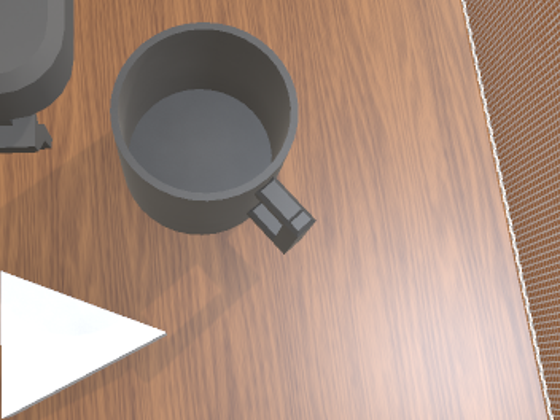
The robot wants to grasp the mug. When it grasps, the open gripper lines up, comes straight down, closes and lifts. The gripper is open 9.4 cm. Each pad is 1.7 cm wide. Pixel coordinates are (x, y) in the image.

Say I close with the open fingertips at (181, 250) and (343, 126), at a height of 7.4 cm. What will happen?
It slips out as the fingers close.
